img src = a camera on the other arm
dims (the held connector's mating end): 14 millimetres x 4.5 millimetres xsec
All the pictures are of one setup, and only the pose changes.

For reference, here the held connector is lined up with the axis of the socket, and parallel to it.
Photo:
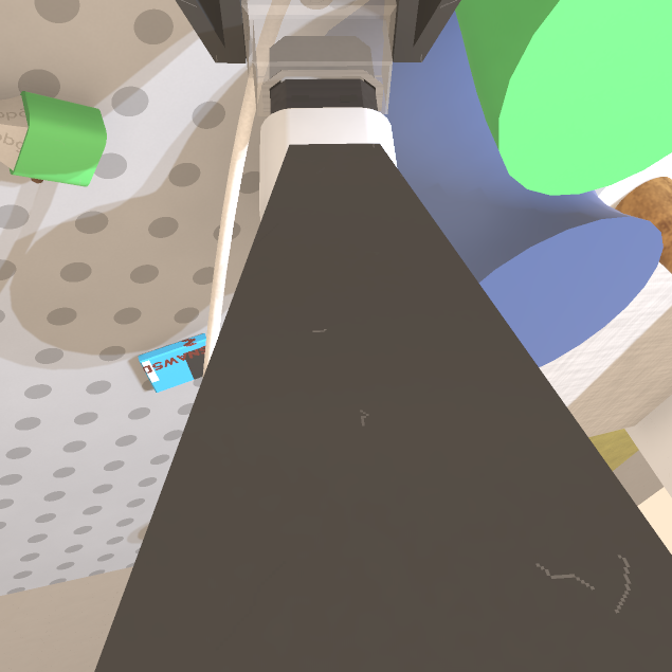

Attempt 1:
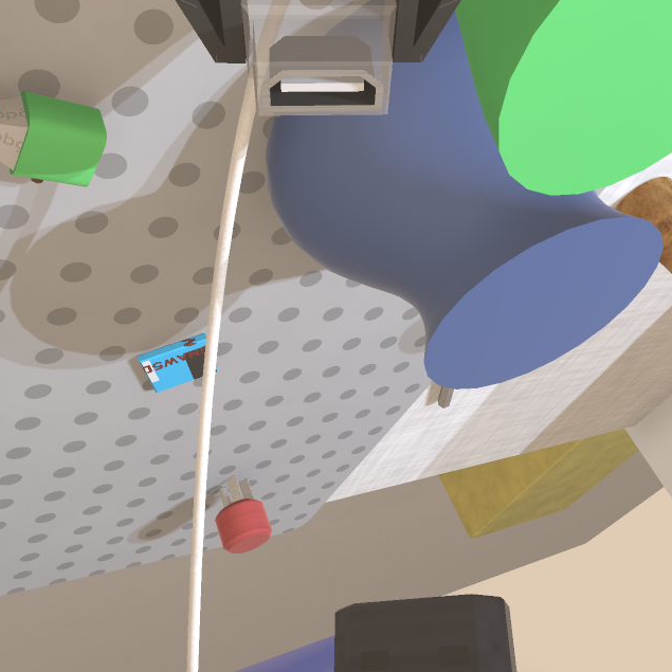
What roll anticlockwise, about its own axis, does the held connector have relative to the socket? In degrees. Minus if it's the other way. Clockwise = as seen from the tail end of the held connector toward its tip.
21

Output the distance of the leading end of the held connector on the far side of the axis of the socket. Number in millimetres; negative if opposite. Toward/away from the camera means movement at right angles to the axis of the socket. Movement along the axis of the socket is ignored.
0.6
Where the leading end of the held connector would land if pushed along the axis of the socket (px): (359, 91)
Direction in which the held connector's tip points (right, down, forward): [0.00, -0.81, 0.59]
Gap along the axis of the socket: 65.4 mm

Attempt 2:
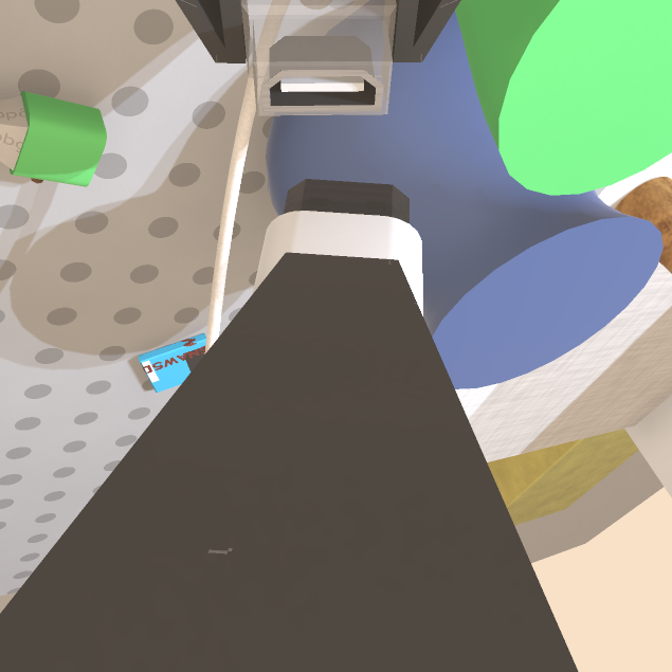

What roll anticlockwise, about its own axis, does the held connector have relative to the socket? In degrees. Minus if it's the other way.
0

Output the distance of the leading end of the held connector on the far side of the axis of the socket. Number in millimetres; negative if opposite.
-1.4
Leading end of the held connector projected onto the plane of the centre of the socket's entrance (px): (338, 81)
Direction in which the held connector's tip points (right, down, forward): [0.04, -0.70, 0.71]
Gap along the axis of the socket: 21.2 mm

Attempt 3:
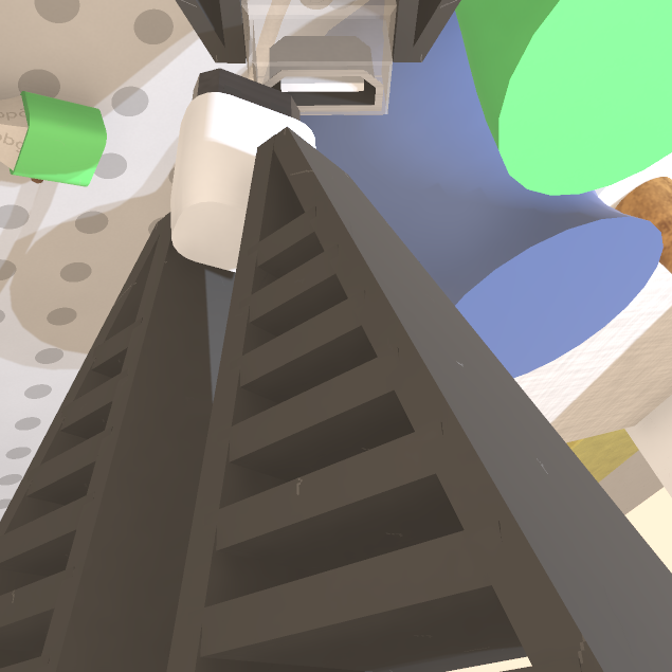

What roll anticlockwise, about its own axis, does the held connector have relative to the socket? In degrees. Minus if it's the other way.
-25
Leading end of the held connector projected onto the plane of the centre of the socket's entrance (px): (250, 92)
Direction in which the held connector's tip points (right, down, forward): [-0.09, -0.76, 0.65]
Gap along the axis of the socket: 0.4 mm

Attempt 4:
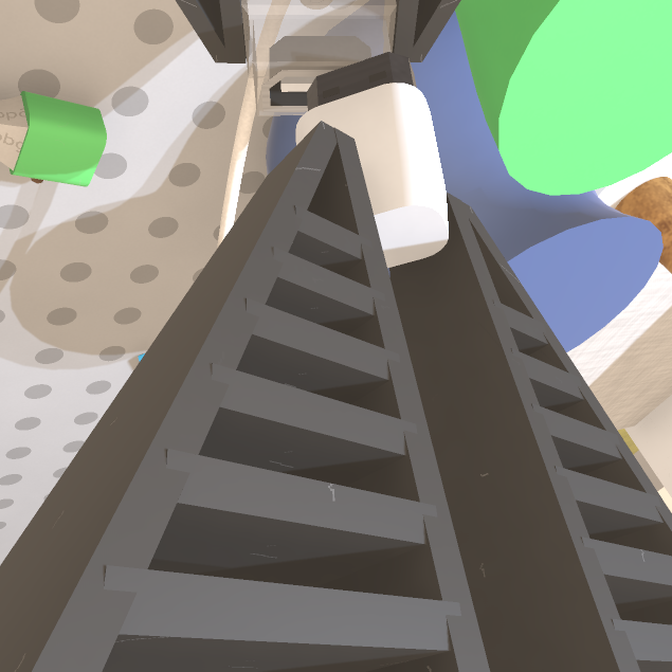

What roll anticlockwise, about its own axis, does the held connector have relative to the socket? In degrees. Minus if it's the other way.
22

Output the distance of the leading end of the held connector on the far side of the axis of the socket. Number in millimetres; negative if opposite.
-2.9
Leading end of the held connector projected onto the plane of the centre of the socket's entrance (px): (357, 70)
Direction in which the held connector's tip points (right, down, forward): [-0.08, -0.82, 0.57]
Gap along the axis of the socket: 1.3 mm

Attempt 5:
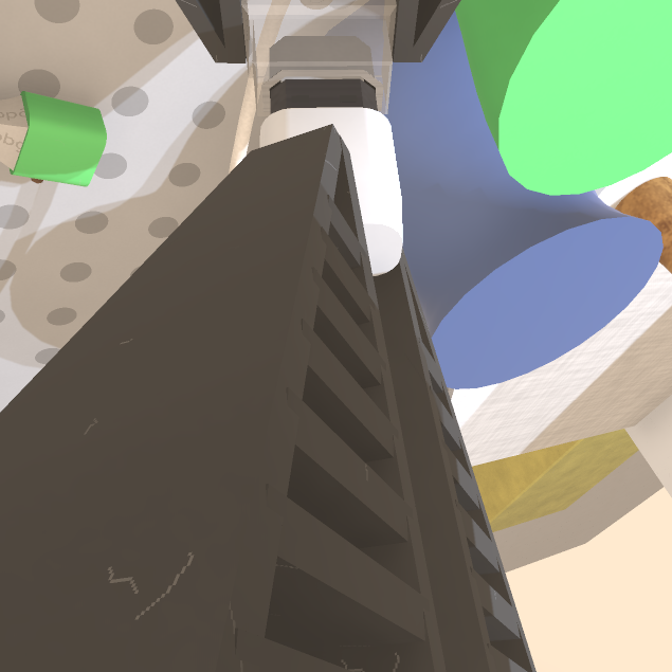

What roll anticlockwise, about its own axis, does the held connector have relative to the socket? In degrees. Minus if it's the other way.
0

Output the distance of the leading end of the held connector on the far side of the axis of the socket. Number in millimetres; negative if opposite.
0.0
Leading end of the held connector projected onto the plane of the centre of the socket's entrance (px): (322, 91)
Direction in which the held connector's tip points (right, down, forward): [-0.08, -0.80, 0.59]
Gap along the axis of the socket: 0.2 mm

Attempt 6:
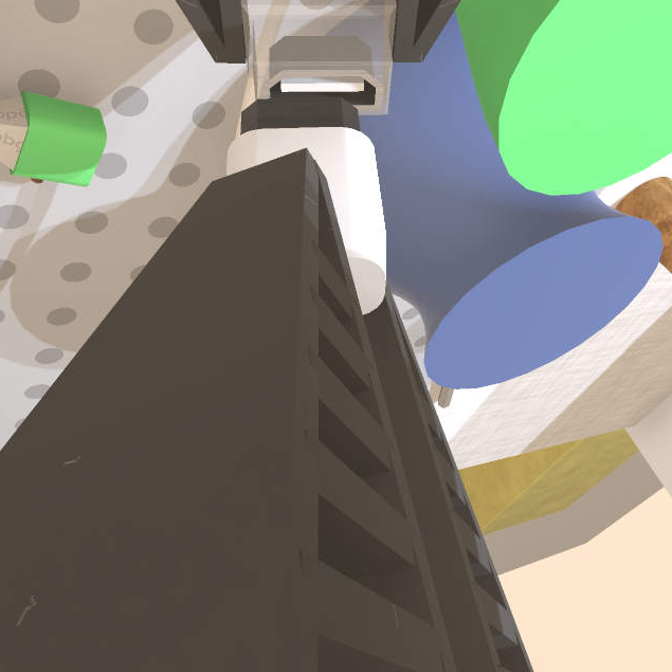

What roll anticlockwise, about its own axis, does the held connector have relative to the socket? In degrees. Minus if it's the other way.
1

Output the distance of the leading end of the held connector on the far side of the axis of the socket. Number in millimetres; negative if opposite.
-4.4
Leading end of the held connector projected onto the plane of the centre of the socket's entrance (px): (298, 64)
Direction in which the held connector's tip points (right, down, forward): [-0.08, -0.77, 0.63]
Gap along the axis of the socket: 9.6 mm
